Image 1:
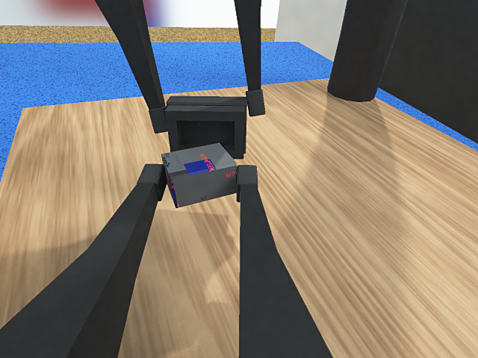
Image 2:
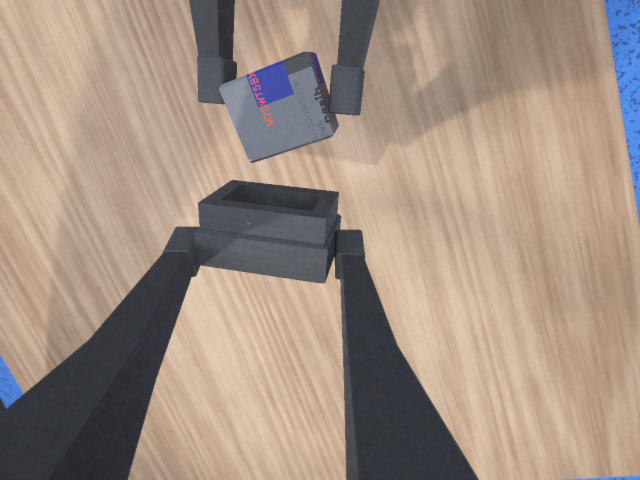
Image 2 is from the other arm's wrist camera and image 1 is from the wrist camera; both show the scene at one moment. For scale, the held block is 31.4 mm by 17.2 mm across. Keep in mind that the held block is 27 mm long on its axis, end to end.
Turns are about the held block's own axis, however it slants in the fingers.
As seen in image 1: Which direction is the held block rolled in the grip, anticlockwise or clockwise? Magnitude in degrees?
Anticlockwise, 3 deg

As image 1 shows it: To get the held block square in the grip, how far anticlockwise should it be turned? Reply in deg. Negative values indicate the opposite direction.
-3
